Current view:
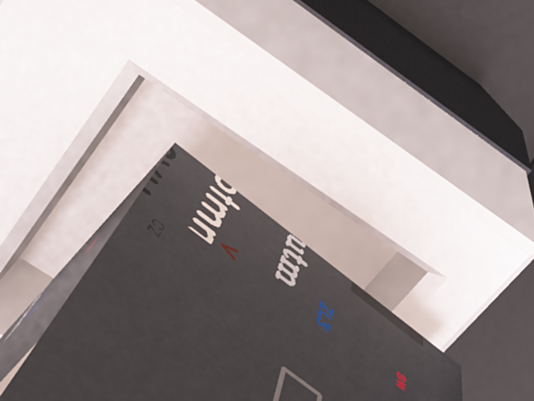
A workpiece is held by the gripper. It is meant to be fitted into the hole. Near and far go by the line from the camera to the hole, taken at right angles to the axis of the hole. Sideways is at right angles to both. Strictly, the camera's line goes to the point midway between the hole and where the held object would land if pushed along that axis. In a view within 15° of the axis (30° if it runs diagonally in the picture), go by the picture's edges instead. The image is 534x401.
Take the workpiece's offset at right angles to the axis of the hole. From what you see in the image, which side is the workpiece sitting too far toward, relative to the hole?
The right
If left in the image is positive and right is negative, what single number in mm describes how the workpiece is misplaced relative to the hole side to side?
-6 mm
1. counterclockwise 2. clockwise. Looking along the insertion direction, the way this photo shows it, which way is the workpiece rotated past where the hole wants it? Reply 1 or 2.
2
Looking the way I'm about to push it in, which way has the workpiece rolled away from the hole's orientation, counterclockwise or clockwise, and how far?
Clockwise, 5°.
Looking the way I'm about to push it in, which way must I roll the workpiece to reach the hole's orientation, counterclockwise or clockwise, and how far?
Counterclockwise, 5°.
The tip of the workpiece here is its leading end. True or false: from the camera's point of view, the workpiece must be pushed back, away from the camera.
False
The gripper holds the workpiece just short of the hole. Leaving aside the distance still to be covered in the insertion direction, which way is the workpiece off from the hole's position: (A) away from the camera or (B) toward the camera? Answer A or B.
A
